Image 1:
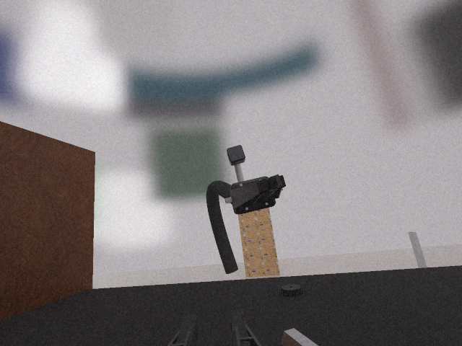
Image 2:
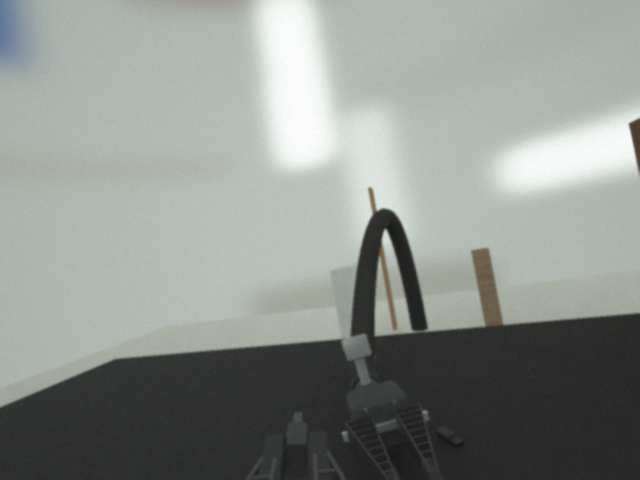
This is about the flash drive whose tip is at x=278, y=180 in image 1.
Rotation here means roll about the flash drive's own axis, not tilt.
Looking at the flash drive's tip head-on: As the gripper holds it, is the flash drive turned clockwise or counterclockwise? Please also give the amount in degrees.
counterclockwise, 5°

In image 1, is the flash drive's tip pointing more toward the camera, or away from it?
toward
